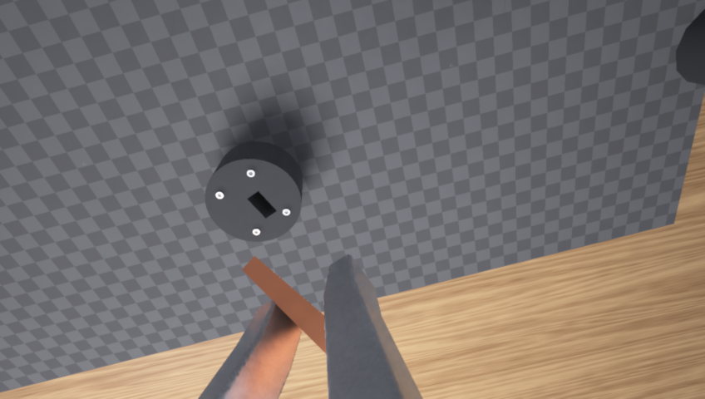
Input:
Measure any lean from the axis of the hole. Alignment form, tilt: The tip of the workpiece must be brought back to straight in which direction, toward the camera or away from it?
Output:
The tip must be brought back 20° toward the camera.
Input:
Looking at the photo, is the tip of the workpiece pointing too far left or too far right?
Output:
It's pointing too far left.
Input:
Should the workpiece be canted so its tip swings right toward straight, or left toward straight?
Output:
Right
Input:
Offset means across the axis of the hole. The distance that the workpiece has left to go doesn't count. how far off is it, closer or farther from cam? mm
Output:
closer, 13.7 mm
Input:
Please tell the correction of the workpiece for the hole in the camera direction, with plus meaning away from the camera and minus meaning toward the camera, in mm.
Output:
+13.7 mm
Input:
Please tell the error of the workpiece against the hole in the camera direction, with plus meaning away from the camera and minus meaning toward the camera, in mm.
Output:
-13.7 mm
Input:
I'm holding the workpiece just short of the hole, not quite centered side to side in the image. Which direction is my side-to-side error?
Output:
Rightward.
